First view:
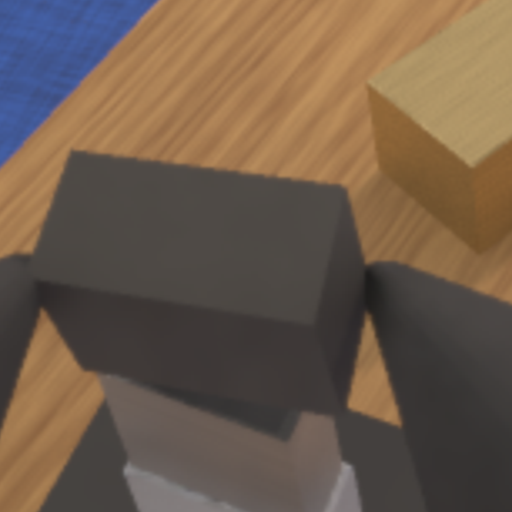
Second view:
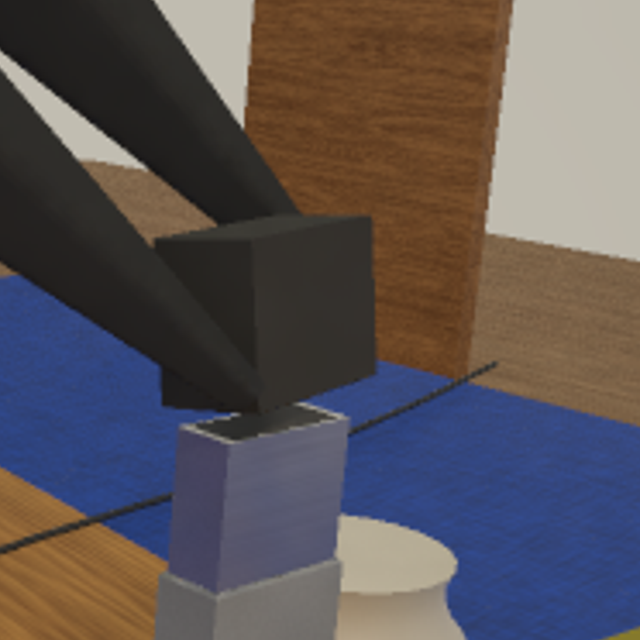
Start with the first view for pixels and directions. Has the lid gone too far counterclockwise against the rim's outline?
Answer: Yes
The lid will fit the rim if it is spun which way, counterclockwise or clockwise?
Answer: clockwise
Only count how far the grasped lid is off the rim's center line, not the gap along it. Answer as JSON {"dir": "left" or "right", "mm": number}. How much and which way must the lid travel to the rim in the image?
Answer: {"dir": "left", "mm": 3.7}
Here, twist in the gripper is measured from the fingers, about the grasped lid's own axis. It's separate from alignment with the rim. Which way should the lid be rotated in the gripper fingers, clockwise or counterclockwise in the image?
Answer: Counterclockwise
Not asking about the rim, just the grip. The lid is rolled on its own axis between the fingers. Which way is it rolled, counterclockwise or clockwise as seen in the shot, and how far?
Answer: Clockwise, 14°
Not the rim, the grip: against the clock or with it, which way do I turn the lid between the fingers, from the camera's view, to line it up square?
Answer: against
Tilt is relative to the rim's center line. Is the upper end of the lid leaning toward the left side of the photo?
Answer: Yes
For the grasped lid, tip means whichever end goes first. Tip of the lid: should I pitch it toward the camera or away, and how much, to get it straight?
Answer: Toward, 7°
